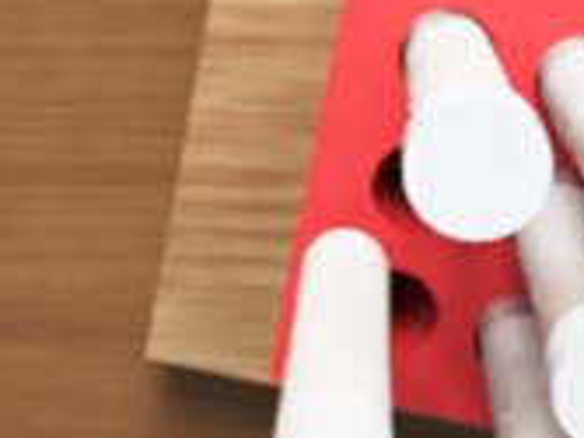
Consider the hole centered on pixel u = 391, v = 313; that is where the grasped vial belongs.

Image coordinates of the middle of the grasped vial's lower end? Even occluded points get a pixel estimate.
(345, 269)
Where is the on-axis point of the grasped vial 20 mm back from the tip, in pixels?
(341, 324)
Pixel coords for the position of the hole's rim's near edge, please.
(392, 268)
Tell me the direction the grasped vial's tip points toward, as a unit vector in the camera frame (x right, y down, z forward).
[0.10, -0.22, 0.97]
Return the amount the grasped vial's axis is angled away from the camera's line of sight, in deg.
17
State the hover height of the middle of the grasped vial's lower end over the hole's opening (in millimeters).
6.7
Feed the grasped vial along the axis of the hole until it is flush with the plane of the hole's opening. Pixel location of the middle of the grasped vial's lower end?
(346, 253)
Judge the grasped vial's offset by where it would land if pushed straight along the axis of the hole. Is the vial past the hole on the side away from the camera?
No
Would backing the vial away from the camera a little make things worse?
No
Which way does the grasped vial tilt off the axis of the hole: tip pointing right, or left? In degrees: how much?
0°
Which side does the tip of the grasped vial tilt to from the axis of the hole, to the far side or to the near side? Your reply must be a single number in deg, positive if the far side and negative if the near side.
0
